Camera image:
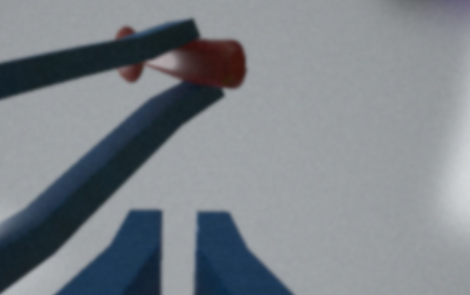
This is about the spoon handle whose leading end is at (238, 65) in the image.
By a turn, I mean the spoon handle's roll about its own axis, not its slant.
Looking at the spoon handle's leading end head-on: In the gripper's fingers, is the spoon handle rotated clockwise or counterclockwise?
clockwise
